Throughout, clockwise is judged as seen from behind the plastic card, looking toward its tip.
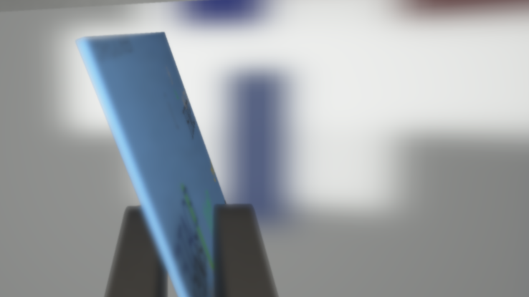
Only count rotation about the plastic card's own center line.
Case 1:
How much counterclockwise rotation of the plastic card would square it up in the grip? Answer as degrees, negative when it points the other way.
-19

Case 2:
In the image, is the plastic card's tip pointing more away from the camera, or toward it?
away

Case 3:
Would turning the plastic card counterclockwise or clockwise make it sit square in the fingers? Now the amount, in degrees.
19 degrees clockwise
